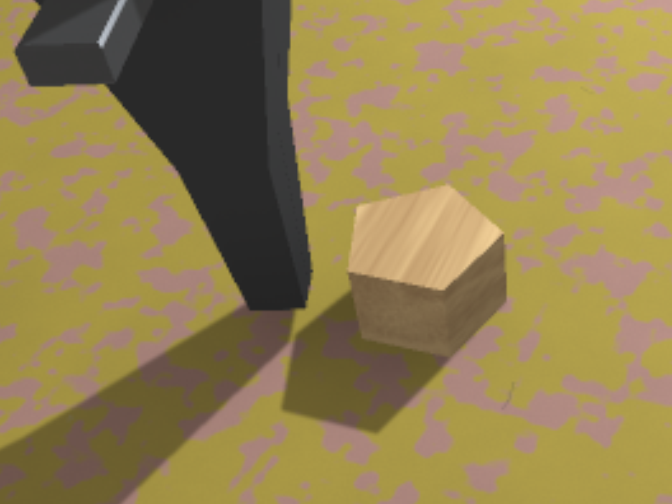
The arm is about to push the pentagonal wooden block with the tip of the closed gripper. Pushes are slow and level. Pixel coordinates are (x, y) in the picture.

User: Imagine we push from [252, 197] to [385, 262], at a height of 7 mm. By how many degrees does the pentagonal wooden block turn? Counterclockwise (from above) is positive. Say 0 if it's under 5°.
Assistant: 0
